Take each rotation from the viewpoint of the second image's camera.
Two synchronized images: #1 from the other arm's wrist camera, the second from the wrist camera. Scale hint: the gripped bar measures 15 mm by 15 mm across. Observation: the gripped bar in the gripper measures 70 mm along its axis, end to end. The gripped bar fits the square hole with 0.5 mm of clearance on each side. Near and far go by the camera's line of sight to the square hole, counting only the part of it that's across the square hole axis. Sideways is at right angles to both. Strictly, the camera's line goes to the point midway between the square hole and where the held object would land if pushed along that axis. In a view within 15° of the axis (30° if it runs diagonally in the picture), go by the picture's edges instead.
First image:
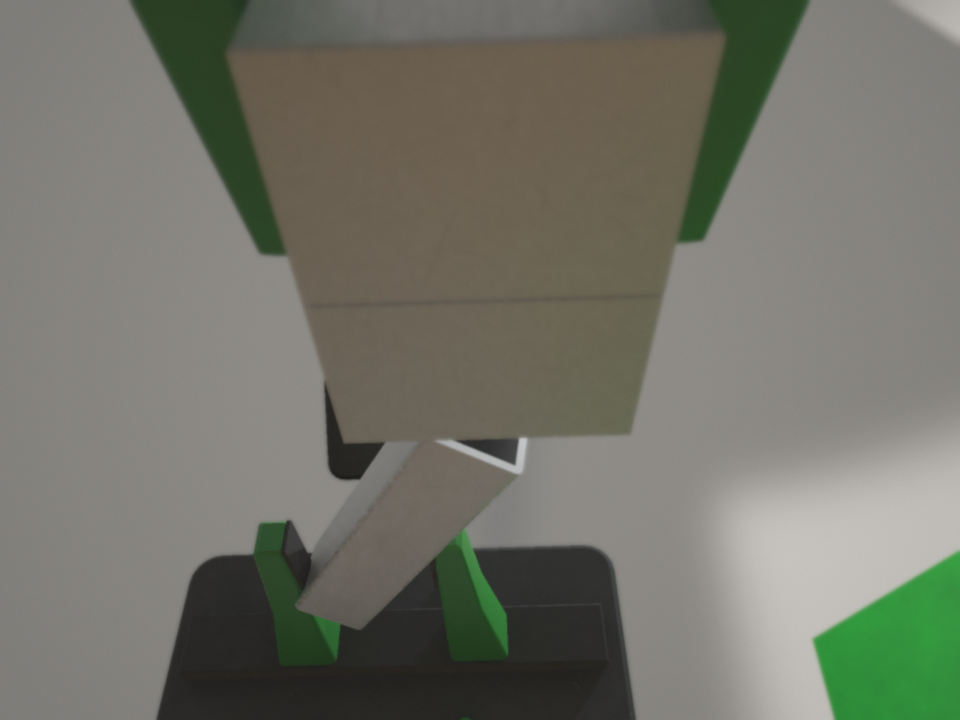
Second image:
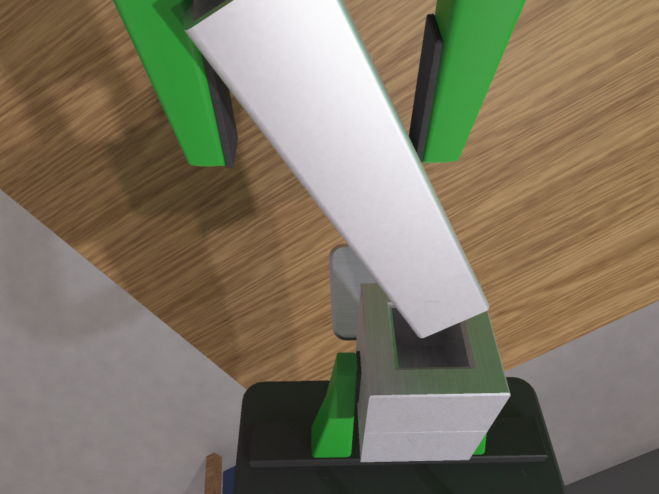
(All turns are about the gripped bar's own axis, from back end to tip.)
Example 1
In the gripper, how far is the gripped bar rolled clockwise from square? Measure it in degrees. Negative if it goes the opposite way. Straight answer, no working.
-11
